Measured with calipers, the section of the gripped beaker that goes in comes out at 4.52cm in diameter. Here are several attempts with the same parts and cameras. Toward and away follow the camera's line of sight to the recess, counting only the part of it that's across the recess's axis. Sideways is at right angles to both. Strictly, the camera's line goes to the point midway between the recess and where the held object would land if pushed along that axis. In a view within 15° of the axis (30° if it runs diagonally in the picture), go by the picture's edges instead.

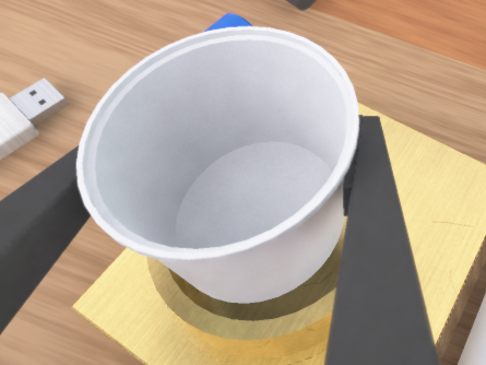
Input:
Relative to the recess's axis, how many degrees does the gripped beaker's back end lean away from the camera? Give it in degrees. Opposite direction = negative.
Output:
0
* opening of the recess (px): [272, 207]
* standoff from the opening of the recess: 0.0002 m

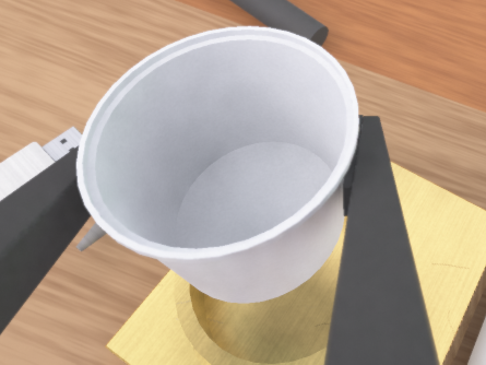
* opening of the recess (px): [287, 256]
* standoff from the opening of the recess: 0.0244 m

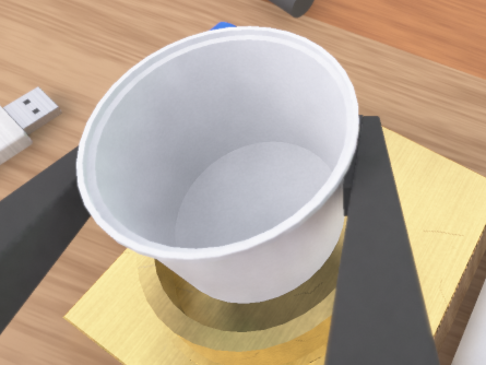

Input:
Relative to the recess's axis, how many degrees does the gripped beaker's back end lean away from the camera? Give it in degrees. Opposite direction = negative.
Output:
0
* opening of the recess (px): [263, 218]
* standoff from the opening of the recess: 0.0031 m

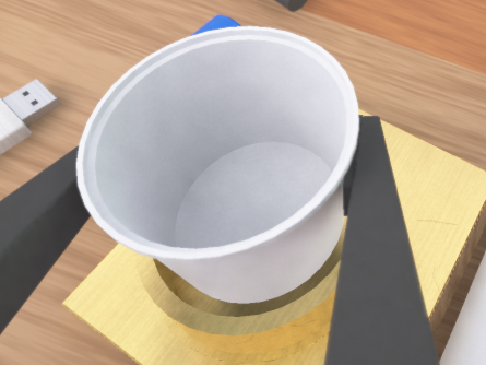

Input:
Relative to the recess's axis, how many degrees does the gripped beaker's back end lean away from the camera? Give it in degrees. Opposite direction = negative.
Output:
0
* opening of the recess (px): [258, 206]
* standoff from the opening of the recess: 0.0030 m

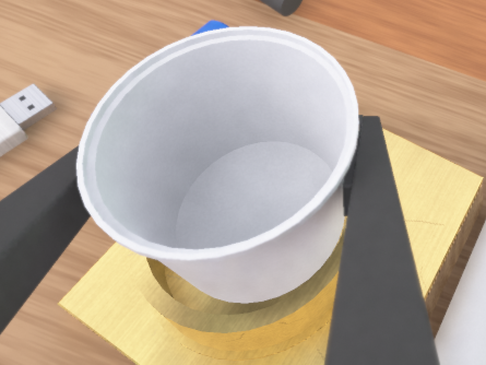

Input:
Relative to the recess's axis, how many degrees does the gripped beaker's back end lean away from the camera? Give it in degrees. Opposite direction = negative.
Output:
0
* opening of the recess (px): [249, 207]
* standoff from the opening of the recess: 0.0072 m

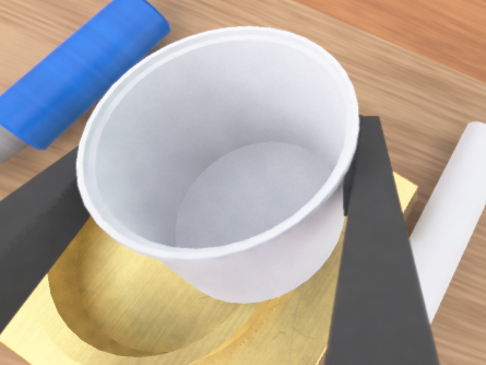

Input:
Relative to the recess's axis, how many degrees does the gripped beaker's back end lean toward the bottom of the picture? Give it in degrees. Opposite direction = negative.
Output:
-15
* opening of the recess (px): [163, 236]
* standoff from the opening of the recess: 0.0073 m

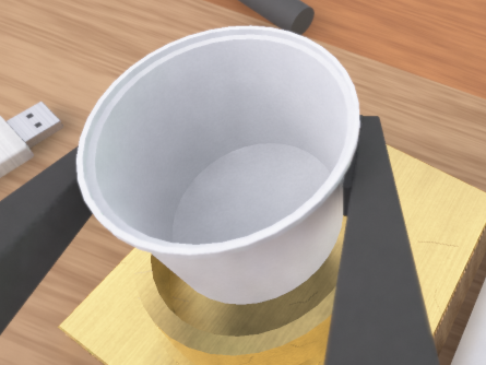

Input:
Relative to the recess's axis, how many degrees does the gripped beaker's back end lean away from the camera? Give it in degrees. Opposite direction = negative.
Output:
-3
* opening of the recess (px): [259, 225]
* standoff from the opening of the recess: 0.0069 m

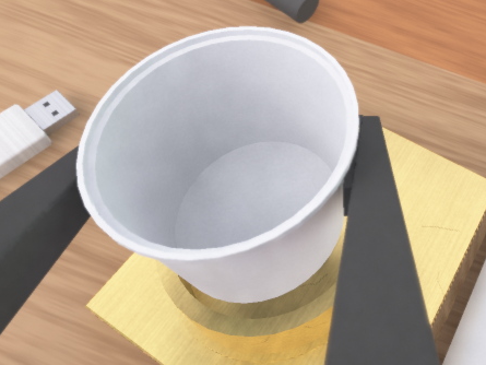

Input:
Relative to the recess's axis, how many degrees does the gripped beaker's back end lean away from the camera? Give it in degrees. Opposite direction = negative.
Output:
0
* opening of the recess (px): [271, 213]
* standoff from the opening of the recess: 0.0119 m
